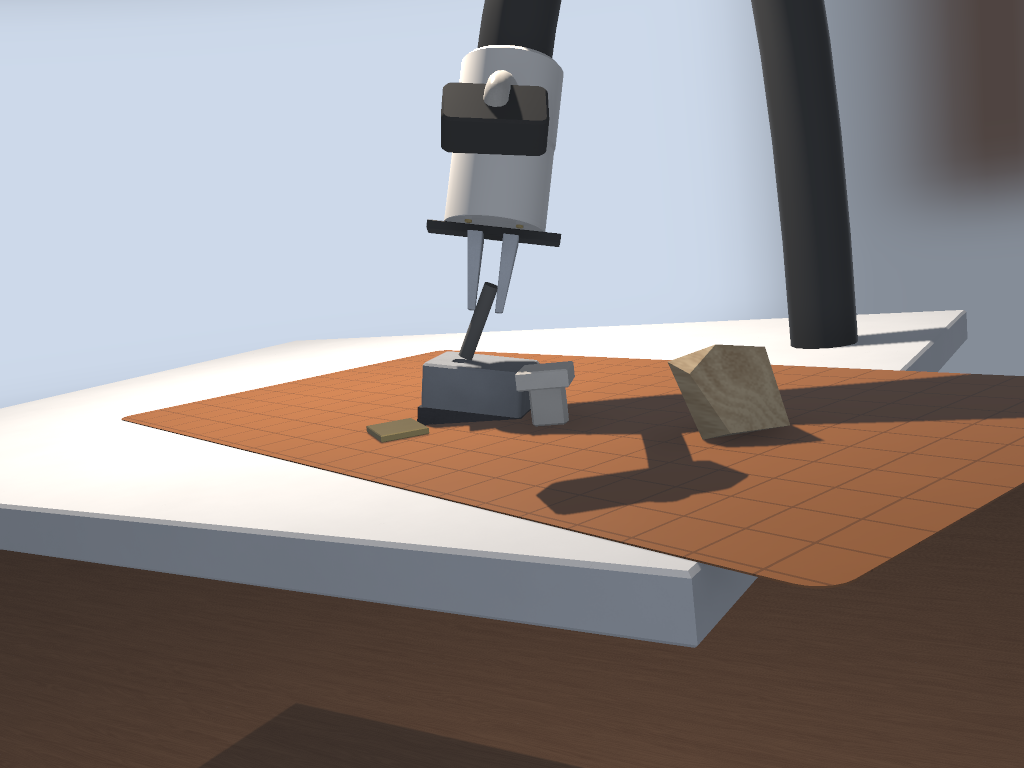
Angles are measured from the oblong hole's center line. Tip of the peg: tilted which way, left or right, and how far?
16.7° to the left

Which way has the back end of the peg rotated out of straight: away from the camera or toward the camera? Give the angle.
Toward the camera, 4.5°

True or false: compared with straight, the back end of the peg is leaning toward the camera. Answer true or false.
true

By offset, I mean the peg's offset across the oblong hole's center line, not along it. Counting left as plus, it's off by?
-4 mm
